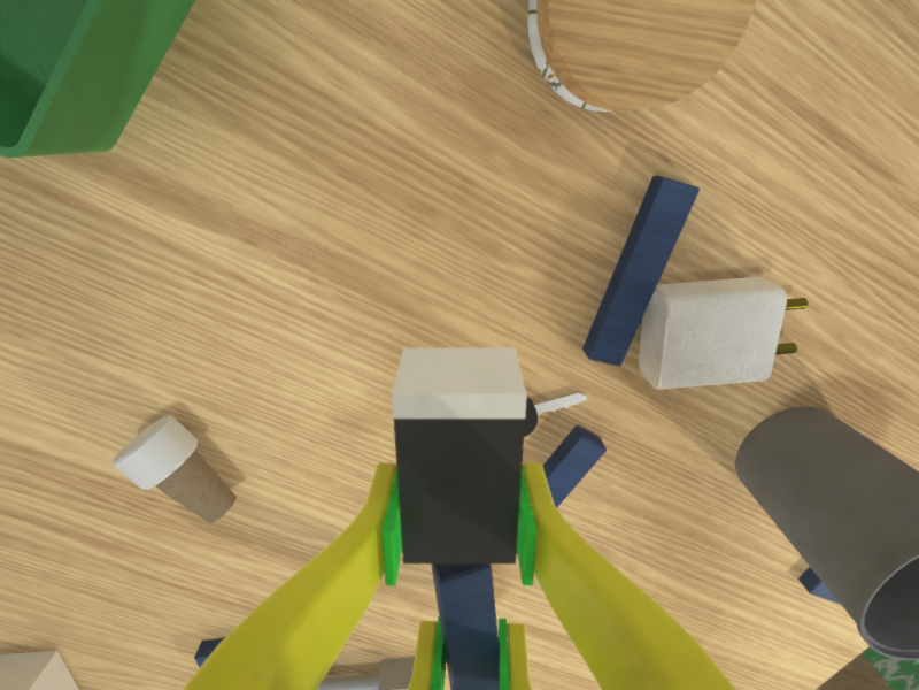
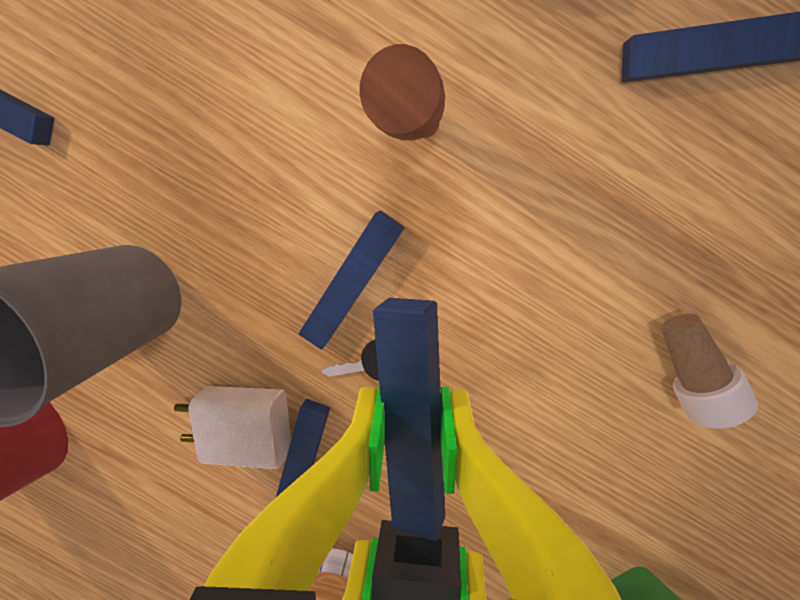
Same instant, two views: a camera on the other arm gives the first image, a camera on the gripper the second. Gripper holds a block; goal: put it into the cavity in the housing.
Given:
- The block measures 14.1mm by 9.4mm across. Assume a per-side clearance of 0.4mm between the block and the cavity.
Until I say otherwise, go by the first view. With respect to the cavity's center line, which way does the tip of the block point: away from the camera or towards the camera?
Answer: away
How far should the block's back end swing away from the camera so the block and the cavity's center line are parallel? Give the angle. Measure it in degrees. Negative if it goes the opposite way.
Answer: 2
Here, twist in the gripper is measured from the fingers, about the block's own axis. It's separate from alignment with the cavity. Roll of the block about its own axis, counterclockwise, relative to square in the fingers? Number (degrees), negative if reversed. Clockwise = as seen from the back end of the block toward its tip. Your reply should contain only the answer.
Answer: -20
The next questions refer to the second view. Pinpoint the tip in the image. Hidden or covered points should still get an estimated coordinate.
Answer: [419, 524]
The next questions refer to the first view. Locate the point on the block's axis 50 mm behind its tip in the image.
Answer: [475, 685]
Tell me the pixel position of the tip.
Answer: [459, 560]
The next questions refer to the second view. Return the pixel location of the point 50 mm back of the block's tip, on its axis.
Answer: [410, 381]
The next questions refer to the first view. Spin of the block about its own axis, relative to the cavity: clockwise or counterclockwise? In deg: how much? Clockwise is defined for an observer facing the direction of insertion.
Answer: clockwise, 17°
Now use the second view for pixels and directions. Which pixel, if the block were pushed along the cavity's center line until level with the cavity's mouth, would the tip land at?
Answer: [417, 550]
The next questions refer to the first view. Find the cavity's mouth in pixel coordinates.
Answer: [459, 529]
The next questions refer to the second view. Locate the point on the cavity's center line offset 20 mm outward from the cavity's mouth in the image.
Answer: [421, 498]
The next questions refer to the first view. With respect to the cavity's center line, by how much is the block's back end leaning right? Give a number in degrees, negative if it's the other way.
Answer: 6
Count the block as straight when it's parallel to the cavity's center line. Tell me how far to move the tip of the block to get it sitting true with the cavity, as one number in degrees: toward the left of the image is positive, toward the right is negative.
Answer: -6°
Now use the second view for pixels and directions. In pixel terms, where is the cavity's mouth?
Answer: [418, 550]
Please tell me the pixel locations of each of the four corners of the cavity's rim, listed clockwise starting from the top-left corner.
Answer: [396, 534], [441, 539], [441, 567], [393, 561]
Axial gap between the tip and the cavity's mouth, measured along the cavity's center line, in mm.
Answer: 10 mm
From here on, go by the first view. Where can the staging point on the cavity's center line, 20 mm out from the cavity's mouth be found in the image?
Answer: [459, 585]
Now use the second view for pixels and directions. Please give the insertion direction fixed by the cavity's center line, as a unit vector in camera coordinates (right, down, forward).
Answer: [-0.03, 0.96, 0.29]
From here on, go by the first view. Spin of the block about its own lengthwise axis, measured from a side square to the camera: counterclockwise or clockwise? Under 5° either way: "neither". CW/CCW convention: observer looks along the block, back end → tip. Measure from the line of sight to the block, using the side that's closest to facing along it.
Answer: clockwise
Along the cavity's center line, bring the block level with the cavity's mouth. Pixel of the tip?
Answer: [459, 529]
